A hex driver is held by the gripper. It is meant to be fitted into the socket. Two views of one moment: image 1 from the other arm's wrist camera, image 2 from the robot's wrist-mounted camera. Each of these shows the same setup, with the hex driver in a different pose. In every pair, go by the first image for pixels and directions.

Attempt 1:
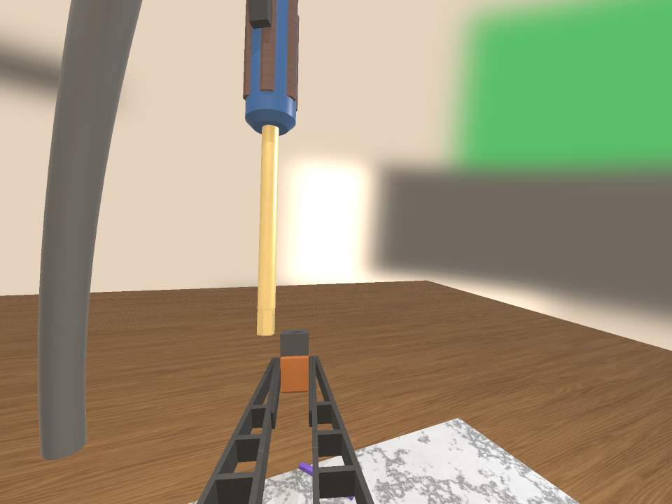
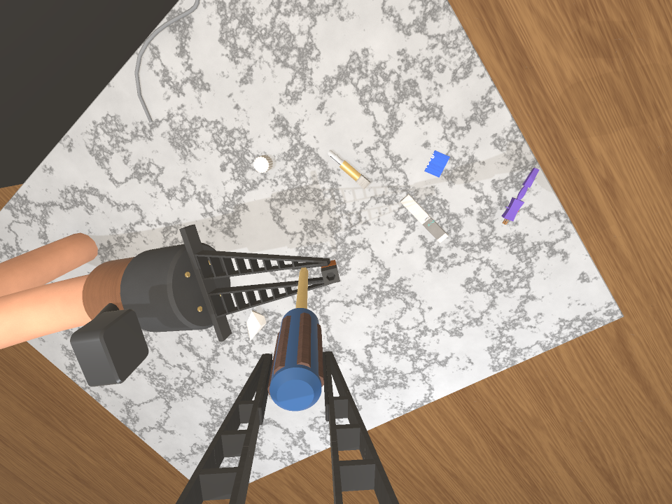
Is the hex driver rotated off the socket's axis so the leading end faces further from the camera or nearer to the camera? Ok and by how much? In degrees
0.7° further
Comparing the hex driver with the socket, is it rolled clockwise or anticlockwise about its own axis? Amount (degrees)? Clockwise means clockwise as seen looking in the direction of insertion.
9.8° clockwise
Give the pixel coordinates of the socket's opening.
(294, 331)

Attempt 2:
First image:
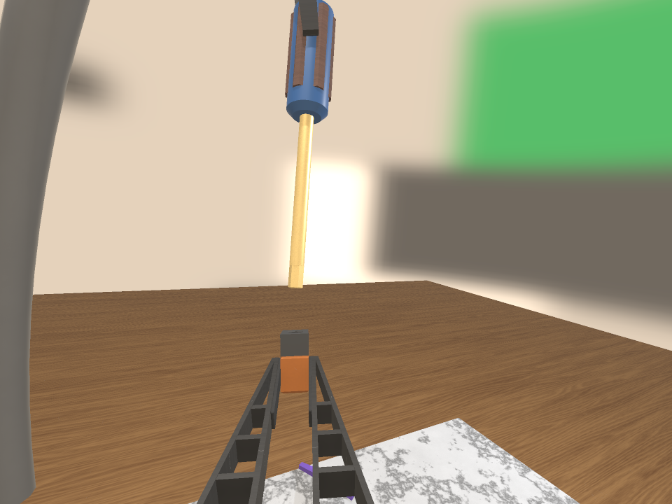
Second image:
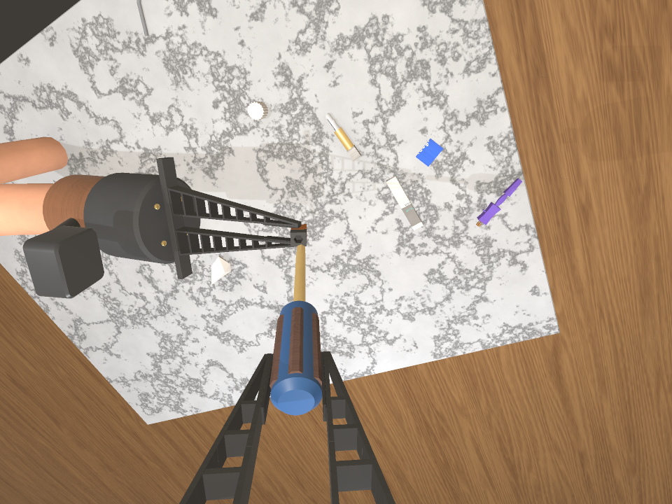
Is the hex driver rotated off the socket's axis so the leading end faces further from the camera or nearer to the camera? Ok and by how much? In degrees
0.5° nearer
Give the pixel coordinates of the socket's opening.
(294, 331)

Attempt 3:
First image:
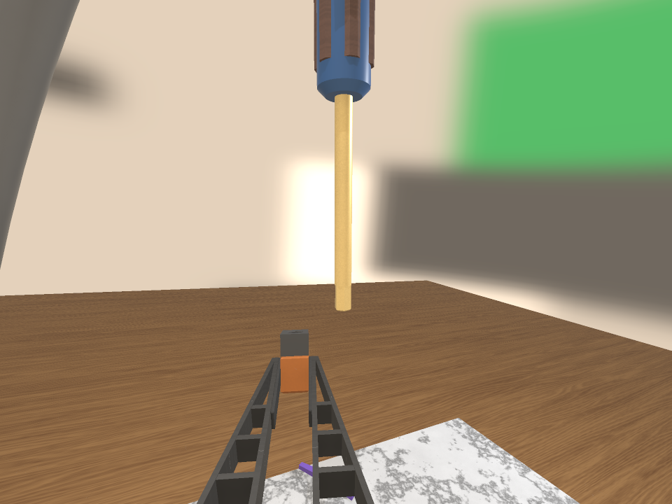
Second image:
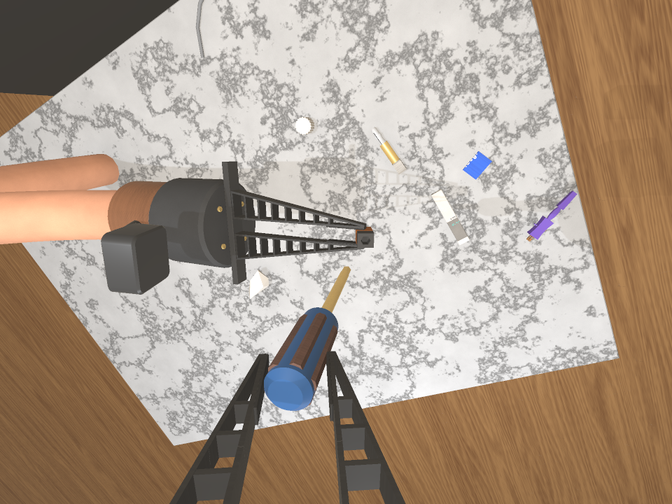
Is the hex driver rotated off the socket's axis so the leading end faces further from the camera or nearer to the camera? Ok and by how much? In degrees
12.2° further
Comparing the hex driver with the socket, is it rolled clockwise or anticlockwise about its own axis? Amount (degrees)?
4.5° anticlockwise
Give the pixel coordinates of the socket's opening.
(294, 331)

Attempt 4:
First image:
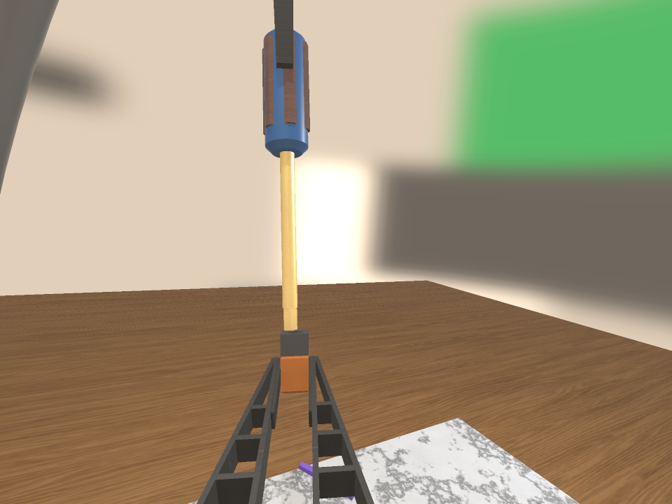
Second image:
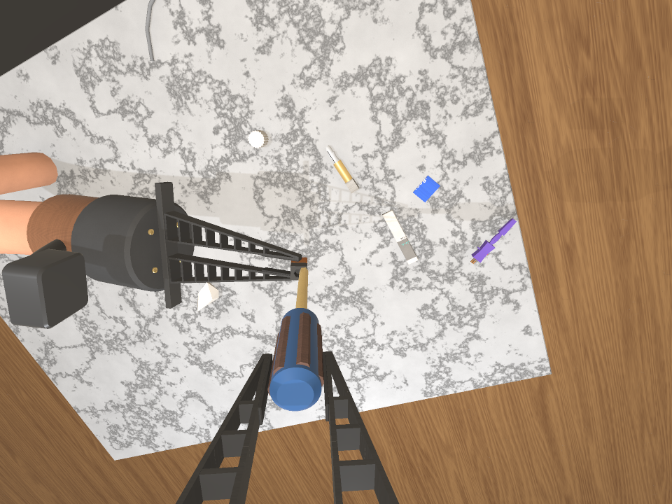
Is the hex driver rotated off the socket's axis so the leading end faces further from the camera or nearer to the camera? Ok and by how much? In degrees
1.3° further
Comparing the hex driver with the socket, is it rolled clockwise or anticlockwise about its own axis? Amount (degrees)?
7.2° anticlockwise
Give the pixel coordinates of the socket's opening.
(294, 331)

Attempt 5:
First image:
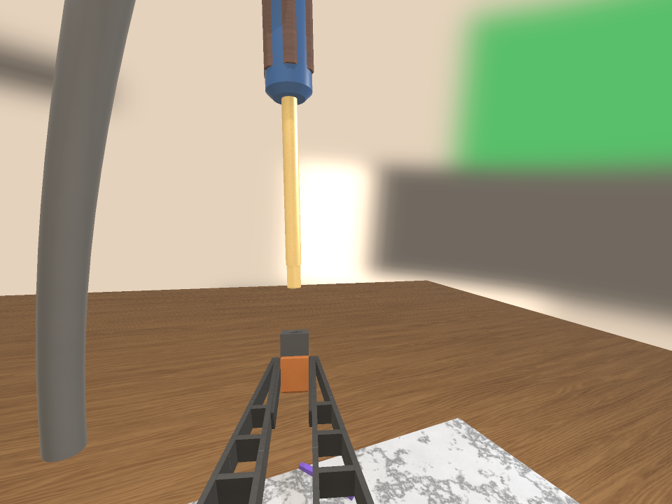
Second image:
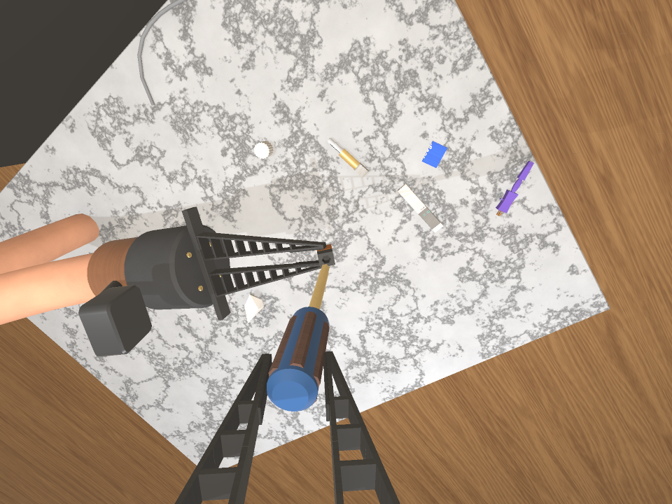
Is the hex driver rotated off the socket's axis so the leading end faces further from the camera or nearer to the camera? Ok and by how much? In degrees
7.8° further
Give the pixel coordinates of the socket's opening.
(294, 331)
